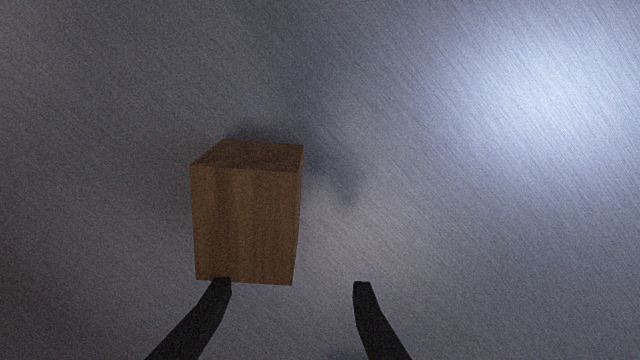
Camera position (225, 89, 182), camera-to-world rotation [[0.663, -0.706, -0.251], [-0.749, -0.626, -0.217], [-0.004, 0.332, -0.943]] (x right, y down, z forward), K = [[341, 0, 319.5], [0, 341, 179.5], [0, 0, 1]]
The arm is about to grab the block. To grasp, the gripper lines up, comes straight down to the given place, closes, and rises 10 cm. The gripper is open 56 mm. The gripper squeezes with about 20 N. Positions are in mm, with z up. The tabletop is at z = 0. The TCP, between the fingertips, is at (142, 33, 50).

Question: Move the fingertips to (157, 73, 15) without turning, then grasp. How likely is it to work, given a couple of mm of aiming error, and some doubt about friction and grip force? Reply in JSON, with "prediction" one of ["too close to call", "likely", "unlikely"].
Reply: {"prediction": "likely"}

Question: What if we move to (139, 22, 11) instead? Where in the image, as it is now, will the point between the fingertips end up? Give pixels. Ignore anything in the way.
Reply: (308, 259)

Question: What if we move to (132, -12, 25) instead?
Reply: (344, 315)

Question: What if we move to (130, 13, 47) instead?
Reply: (308, 322)

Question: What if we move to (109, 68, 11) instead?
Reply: (213, 248)

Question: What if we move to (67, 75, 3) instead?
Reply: (168, 278)

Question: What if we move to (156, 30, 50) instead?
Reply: (316, 272)

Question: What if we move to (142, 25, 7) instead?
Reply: (308, 249)

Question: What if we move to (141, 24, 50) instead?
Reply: (304, 299)
